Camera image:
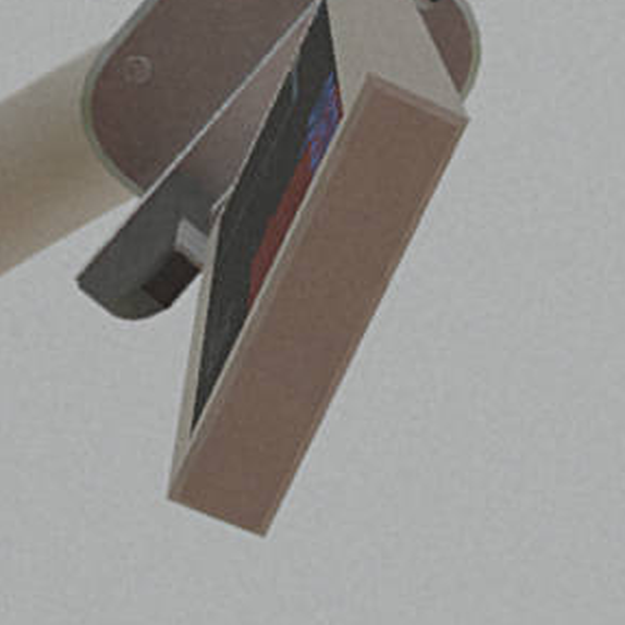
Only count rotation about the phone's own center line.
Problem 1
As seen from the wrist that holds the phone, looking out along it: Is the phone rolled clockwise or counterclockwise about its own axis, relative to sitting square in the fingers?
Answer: Clockwise
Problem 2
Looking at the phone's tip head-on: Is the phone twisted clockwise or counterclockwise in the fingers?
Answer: Counterclockwise
